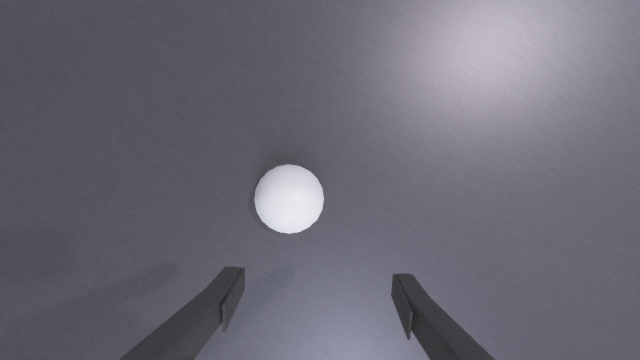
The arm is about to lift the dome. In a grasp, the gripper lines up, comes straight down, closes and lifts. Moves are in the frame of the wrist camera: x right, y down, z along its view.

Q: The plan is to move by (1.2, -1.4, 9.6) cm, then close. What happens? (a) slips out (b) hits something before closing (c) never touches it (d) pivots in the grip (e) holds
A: b

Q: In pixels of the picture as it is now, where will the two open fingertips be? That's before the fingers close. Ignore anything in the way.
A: (288, 223) and (381, 227)

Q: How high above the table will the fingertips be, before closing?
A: 1.0 cm

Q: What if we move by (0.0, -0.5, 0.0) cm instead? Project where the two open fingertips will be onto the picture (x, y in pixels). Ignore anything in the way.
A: (244, 268) and (391, 274)

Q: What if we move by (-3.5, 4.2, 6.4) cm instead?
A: (213, 313) and (319, 318)
